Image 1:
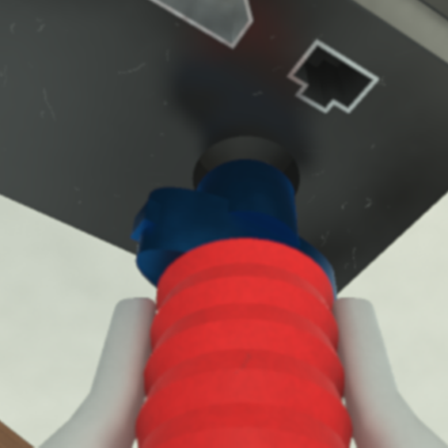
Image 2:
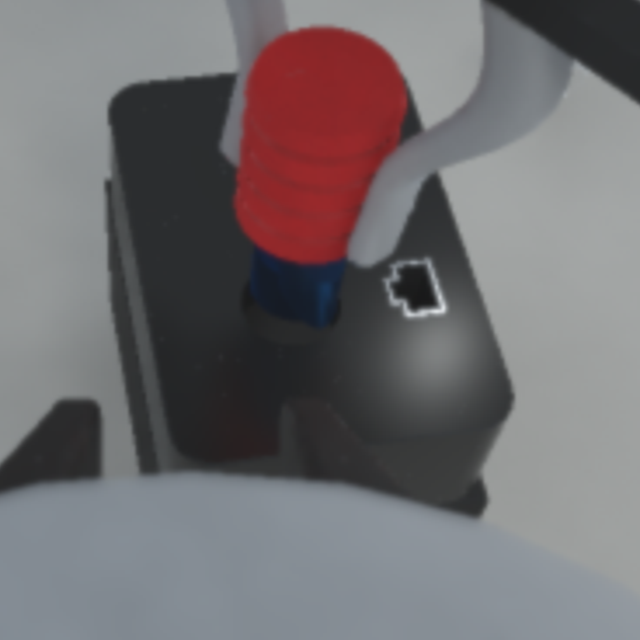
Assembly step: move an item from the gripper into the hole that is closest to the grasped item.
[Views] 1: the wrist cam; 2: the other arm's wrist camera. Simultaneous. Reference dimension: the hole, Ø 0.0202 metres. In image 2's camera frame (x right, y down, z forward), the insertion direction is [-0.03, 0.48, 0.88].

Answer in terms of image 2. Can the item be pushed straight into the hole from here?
Yes. It's lined up and straight, so guide it straight in.

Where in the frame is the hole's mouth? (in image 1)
(246, 180)

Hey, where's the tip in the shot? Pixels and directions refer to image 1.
(245, 196)

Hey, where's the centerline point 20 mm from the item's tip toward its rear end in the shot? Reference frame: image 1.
(244, 280)

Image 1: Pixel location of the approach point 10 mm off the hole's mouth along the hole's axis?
(246, 216)

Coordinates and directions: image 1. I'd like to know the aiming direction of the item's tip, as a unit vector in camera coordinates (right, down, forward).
[0.01, -0.55, 0.83]

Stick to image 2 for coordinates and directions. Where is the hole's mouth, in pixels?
(290, 303)

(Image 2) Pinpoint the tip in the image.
(294, 286)

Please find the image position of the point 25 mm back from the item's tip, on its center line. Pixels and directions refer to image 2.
(307, 202)

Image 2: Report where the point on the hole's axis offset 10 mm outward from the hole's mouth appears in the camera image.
(296, 273)

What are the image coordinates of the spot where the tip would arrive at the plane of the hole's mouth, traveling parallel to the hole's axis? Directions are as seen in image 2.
(291, 301)

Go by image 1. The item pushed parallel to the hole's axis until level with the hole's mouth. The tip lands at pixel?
(245, 178)

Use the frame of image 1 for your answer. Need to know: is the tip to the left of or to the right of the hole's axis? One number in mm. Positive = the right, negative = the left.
-0.2

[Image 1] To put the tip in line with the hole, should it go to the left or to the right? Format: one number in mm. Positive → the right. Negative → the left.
0.2
